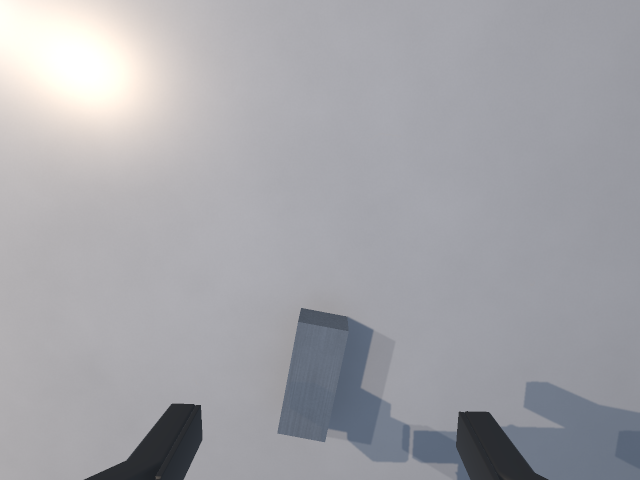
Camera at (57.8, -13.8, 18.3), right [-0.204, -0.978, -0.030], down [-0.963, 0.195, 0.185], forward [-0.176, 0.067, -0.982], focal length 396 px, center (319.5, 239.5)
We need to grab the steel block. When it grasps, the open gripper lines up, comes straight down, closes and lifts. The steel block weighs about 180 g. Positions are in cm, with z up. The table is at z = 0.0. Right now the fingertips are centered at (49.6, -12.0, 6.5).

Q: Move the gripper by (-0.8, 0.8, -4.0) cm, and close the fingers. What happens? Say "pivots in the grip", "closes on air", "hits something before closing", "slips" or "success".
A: closes on air

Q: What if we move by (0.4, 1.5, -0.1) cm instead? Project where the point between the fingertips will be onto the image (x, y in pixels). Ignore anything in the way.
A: (282, 419)

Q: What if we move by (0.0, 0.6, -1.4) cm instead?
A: (313, 402)

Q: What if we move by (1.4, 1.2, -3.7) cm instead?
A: (294, 342)

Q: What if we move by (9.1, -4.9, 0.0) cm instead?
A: (432, 111)

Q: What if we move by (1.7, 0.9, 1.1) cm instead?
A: (286, 402)

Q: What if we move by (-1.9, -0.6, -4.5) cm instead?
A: (350, 396)

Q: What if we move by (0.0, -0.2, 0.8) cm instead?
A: (334, 439)
